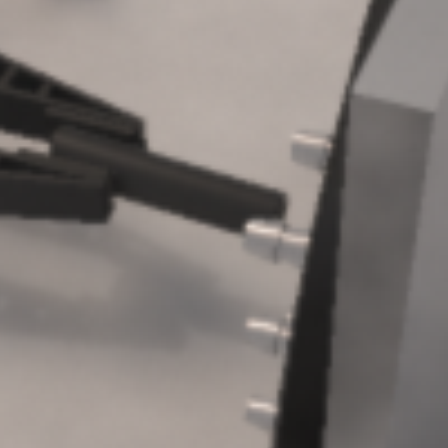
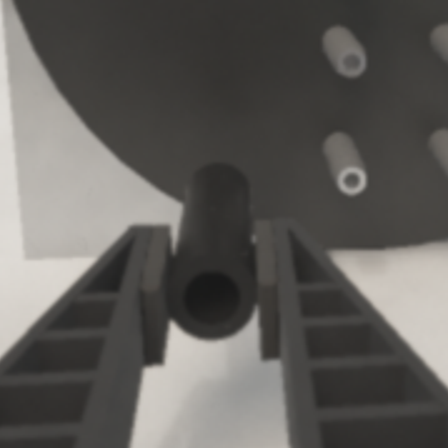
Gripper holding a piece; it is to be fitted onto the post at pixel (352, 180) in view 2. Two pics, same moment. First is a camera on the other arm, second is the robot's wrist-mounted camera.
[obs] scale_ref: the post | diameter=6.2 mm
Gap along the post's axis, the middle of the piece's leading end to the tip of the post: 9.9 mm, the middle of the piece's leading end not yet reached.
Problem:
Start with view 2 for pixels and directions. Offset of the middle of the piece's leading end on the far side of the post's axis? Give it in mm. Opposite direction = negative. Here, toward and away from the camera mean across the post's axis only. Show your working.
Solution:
View 2: leading end at (218, 194), post at (352, 180)
View 1: leading end at (280, 219), post at (289, 322)
Let g be the gap along the axis, d the offset away from view 2's camera, and s the offset to the right in view 2
s ≈ -22.5 mm
In view 2 it looks -6.0 mm out along the axis: 0.32 g + 0.93 d + 0.2 s = -6.0
In view 1 it looks 7.0 mm out along the axis: 0.98 g - 0.13 d + 0.15 s = 7.0
Solving: g = 9.9 mm, d = -5.0 mm
Final answer: -5.0
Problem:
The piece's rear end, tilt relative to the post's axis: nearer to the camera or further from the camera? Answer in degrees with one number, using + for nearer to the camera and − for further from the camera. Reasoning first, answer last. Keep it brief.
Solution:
Leading end at (218, 194)
30 mm back along its center line: (214, 252)
If it were straight, that would be at (215, 264)
The difference has a component of 11.7 px nearer to the camera
At about 7.1 px/mm, that's 11.7 / 7.1 = 1.6 mm
Its rear end leans asin(1.6 / 30) = 3° that way, so its leading end points further from the camera
Final answer: 3
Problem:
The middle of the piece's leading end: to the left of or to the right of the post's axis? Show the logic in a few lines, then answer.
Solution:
Leading end at (218, 194), post at (352, 180)
Gap along the axis ≈ 9.9 mm
Pushed straight on, it lands at (219, 176)
Its miss has a component of 129.7 px to the left
Scale that way ≈ 5.76 px/mm
Offset = 129.7 / 5.76 = 22.5 mm
Final answer: Left
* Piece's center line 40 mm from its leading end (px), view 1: (88, 160)
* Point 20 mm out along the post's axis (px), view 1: (187, 294)
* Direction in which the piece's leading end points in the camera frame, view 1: [0.94, 0.31, -0.12]
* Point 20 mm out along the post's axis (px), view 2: (367, 219)
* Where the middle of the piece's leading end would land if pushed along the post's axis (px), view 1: (329, 232)
